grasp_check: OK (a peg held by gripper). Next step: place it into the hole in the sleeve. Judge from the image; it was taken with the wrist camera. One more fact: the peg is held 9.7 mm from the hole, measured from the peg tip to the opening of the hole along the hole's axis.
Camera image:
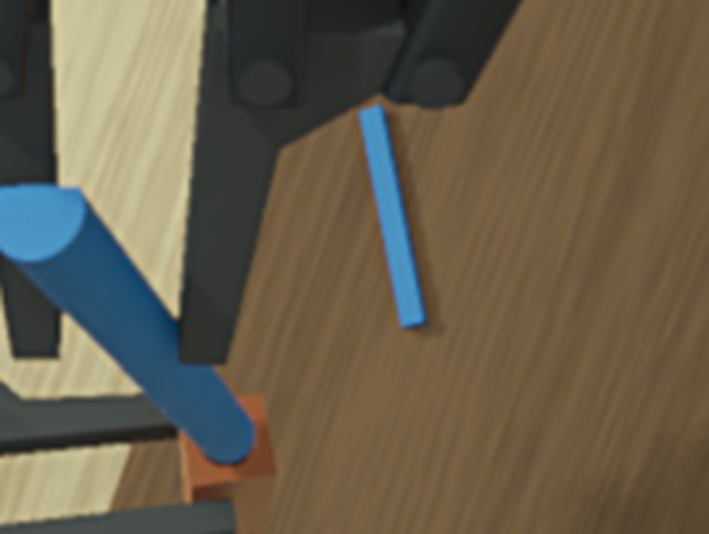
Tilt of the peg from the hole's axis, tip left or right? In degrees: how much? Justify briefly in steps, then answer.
Tip at [226, 434]
50 mm back along its center line: [144, 338]
If it were straight, that would be at [234, 305]
The difference has a component of 87.8 px left
At about 8.05 px/mm, that's 87.8 / 8.05 = 10.9 mm
Its back end leans asin(10.9 / 50) = 13° that way, so its tip points right
Final answer: Right, 13 deg
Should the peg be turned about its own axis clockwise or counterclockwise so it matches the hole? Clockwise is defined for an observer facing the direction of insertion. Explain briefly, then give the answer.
Across its tip, its midline runs from [198, 433] to [255, 435]
Matched to the hole, that would run from [198, 440] to [254, 428]
So it's rolled about 15° clockwise
Final answer: Counterclockwise
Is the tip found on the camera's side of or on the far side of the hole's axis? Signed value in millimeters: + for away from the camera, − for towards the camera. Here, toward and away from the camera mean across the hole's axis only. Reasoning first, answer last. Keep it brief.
Tip at [226, 434], hole at [227, 439]
Gap along the axis ≈ 9.7 mm
Pushed straight in, it lands at [225, 452]
Its miss has a component of 13.4 px towards the camera
Scale that way ≈ 5.52 px/mm
Offset = 13.4 / 5.52 = 2.4 mm
Final answer: -2.4
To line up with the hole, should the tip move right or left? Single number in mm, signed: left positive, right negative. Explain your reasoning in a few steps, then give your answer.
Tip at [226, 434], hole at [227, 439]
Gap along the axis ≈ 9.7 mm
Pushed straight in, it lands at [225, 452]
Its miss has a component of 0.7 px left
Scale that way ≈ 5.82 px/mm
Offset = 0.7 / 5.82 = 0.1 mm
Final answer: -0.1
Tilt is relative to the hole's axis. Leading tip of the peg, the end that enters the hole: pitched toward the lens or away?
Away
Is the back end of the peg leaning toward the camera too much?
Yes
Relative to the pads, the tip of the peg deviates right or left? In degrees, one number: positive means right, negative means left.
17
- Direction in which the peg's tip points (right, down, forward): [0.27, 0.26, 0.93]
